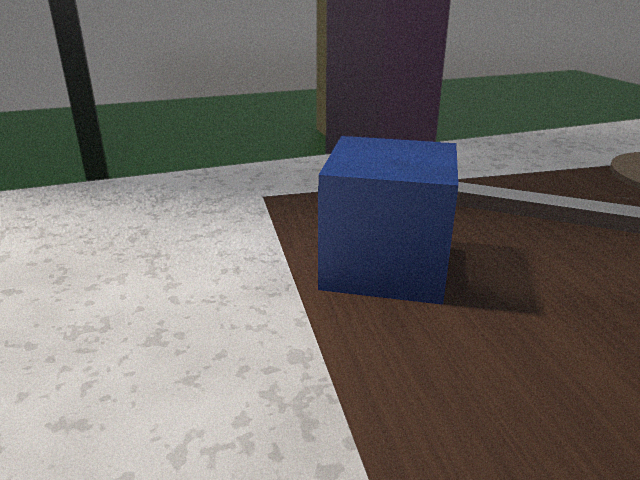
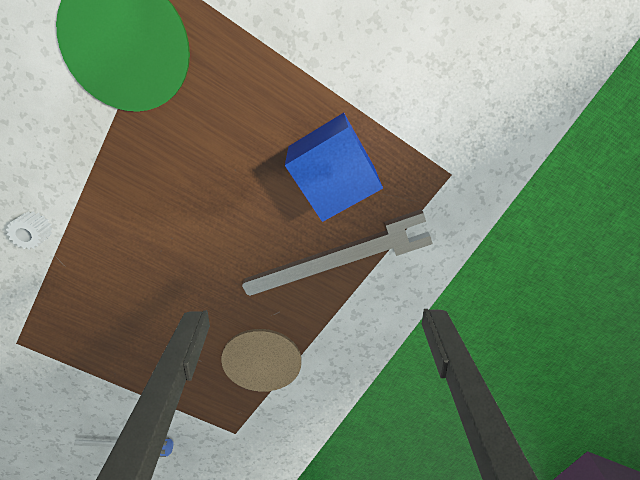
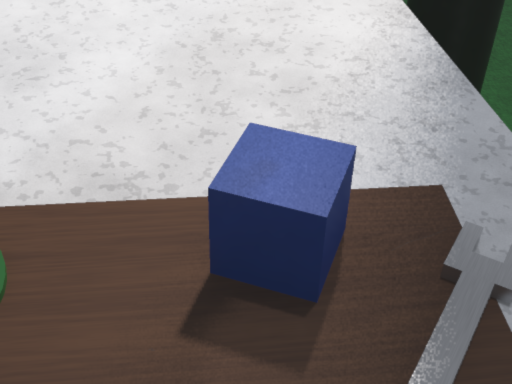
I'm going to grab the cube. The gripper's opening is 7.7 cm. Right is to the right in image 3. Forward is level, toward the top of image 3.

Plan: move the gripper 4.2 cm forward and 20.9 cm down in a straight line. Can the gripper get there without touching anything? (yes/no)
yes
